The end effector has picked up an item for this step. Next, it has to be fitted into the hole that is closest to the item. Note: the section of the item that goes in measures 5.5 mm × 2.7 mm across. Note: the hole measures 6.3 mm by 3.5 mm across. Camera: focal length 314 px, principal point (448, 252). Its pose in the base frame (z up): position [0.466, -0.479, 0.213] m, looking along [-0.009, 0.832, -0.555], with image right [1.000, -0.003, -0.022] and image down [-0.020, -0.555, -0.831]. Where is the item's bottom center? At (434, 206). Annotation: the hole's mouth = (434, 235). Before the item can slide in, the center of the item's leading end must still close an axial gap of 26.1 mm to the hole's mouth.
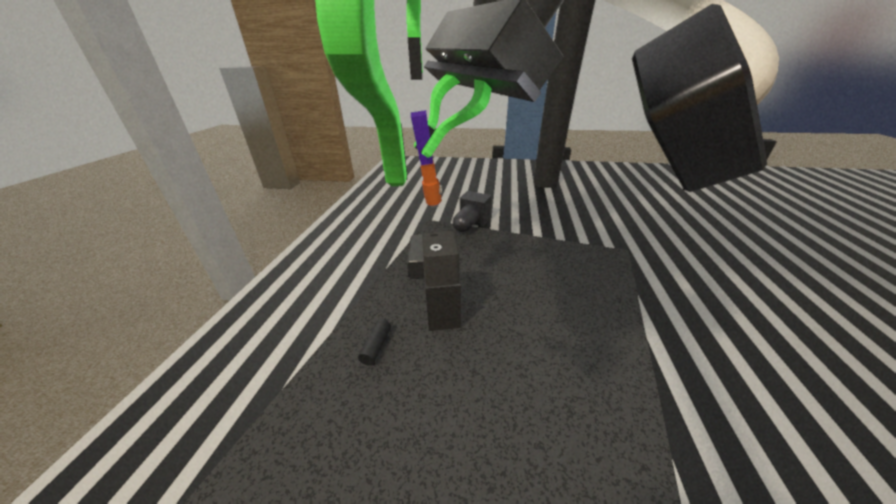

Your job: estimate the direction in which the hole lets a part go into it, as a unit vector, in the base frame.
[0.00, 0.00, -1.00]
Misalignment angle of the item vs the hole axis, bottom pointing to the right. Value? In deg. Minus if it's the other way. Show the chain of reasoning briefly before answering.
Bottom at (434, 206)
50 mm back along its center line: (423, 143)
If it were straight, that would be at (431, 139)
The difference has a component of 7.7 px to the left
At about 1.48 px/mm, that's 7.7 / 1.48 = 5.2 mm
Its upper end leans asin(5.2 / 50) = 6° that way, so its bottom points to the right
=> +6
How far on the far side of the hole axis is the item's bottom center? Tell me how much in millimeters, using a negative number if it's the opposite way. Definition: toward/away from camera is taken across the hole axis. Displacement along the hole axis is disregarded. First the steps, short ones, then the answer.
Bottom at (434, 206), hole at (434, 235)
Gap along the axis ≈ 26.1 mm
Pushed straight in, it lands at (436, 235)
Its miss has a component of 0.5 px nearer to the camera
Scale that way ≈ 0.62 px/mm
Offset = 0.5 / 0.62 = 0.8 mm
=> -0.8
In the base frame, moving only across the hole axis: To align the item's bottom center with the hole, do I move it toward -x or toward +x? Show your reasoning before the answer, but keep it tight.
Move to the right ≈ -1.6 mm, along [1.00, 0.06, 0.00]
Move further from the camera ≈ 0.8 mm, along [-0.06, 1.00, 0.00]
x: -1.6 × 1.0 + 0.8 × -0.06 = -1.6 mm
=> -x
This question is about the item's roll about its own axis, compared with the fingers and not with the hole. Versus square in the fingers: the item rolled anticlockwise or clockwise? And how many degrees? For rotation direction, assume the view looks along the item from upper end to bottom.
Can't tell exactly from this view: somewhere between 45° clockwise and 20° anticlockwise. I'd look again from closer, or from another side.
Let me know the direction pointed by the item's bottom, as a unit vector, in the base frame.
[0.10, 0.14, -0.99]
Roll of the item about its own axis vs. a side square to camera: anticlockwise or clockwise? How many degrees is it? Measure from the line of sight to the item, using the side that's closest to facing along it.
Can't tell exactly from this view: probably between 50° clockwise and 15° anticlockwise. I'd look again from closer, or from another side.
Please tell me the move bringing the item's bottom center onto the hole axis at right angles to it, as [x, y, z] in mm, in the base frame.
[-1.7, 0.8, 0.0]
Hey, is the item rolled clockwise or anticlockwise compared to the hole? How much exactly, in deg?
Hard to tell from this view: probably between 27° clockwise and 39° anticlockwise. A closer look or another angle would help.
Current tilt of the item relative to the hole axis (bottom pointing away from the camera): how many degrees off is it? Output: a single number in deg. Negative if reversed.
+8
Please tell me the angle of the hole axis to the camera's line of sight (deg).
59°
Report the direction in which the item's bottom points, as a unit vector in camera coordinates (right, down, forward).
[0.12, 0.74, 0.66]
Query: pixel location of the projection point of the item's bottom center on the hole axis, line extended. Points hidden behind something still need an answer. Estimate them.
(432, 206)
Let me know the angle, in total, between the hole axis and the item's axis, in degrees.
10°
